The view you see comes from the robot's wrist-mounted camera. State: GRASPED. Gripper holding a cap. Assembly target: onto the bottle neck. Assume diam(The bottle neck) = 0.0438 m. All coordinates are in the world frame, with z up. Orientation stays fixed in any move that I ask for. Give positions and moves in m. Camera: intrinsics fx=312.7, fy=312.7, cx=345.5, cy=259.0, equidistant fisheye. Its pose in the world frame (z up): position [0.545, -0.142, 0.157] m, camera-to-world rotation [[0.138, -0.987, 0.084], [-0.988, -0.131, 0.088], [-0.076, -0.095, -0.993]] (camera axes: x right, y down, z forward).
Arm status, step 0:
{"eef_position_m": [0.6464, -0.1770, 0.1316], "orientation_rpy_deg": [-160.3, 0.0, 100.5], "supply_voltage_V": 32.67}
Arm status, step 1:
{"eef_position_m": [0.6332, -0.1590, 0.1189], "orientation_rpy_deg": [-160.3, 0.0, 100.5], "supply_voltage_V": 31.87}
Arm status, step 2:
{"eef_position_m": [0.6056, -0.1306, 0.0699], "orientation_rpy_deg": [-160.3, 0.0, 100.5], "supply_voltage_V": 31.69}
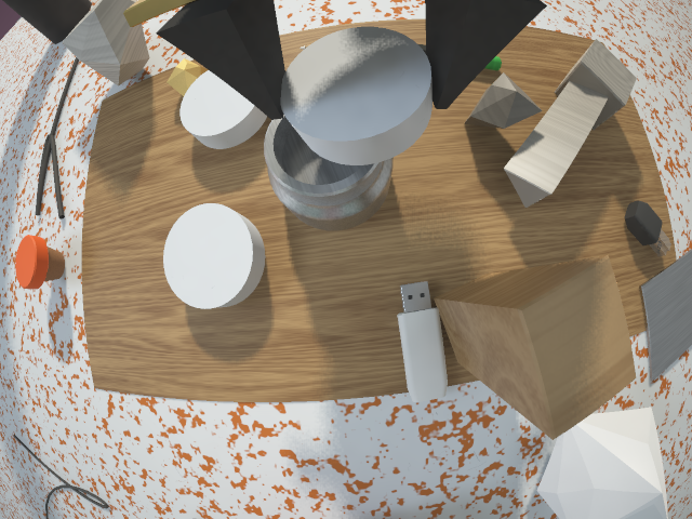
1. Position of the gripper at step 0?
[0.6464, -0.1770, 0.1316]
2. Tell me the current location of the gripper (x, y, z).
[0.6056, -0.1306, 0.0699]
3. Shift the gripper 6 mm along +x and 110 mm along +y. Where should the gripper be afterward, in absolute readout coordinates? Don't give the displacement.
[0.6116, -0.0206, 0.0699]
